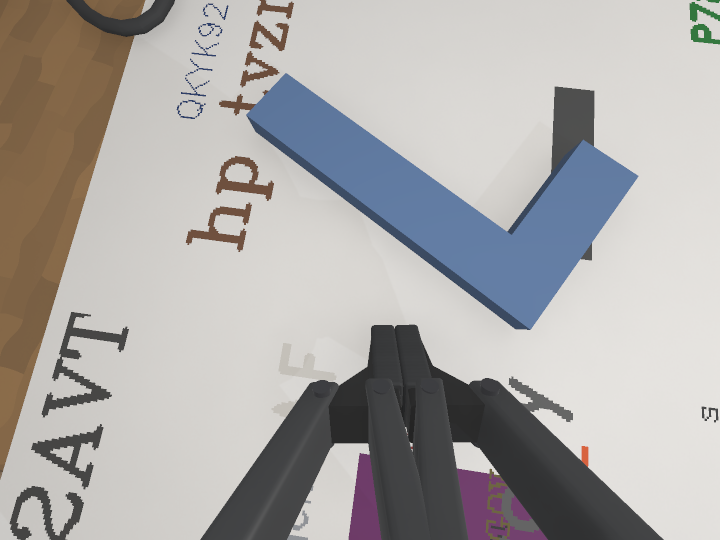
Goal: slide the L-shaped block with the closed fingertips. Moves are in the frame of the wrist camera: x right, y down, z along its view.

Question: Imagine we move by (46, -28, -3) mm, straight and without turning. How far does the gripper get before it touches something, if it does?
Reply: About 27 mm

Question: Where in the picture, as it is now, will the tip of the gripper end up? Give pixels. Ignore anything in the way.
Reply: (531, 264)

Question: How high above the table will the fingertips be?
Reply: 12 mm

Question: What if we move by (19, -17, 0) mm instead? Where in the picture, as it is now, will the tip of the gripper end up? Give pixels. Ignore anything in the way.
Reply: (448, 295)
